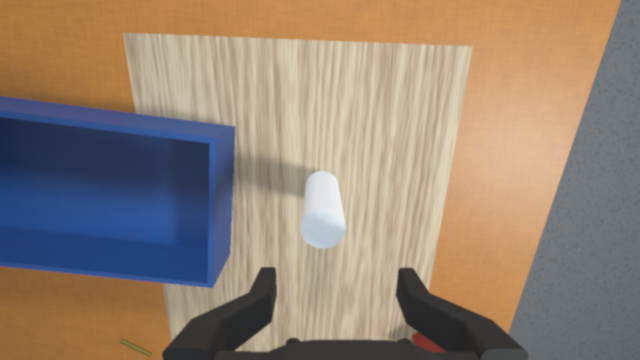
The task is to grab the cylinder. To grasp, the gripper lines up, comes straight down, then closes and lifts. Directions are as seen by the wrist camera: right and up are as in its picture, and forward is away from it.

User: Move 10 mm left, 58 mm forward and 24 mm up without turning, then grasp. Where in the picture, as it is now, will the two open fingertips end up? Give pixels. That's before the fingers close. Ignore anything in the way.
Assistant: (274, 219) and (361, 220)

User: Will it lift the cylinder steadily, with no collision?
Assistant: Yes.

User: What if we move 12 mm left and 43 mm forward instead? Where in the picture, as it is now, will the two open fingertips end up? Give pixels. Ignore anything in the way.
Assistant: (267, 259) and (361, 260)

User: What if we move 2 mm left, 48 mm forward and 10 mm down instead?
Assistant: (284, 272) and (375, 273)
